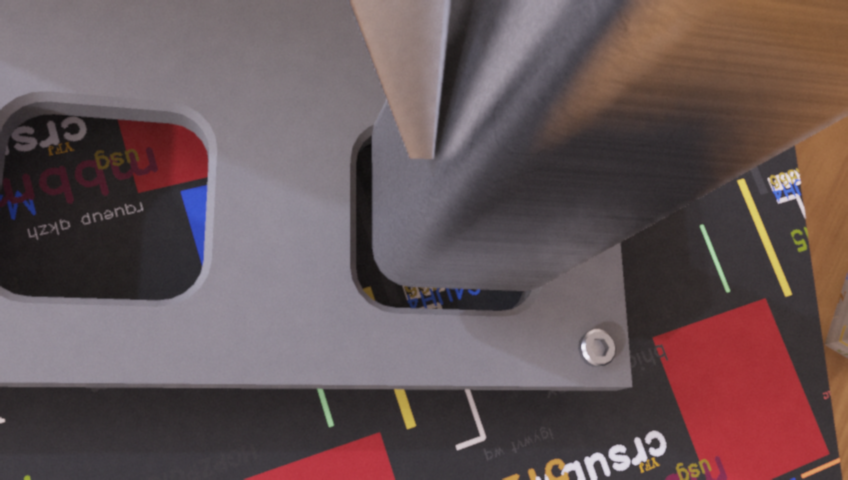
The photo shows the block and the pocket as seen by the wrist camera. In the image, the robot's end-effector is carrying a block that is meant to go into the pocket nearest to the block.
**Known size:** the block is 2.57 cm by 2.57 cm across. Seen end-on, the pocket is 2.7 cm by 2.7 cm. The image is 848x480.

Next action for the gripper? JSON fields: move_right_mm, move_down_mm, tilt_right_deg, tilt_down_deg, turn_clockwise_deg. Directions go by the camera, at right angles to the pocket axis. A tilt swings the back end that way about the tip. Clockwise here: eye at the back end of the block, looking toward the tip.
{"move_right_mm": 0.4, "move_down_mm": 0.0, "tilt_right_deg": 0, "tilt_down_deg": 0, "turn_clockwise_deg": 0}
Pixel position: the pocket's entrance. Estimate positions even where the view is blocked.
(448, 217)
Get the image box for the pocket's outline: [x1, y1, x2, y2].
[356, 124, 539, 310]
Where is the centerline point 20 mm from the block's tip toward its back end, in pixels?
(515, 143)
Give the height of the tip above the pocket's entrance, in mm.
9.4 mm
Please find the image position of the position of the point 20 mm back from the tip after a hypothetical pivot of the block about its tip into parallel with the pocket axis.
(515, 143)
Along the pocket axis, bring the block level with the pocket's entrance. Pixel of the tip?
(445, 217)
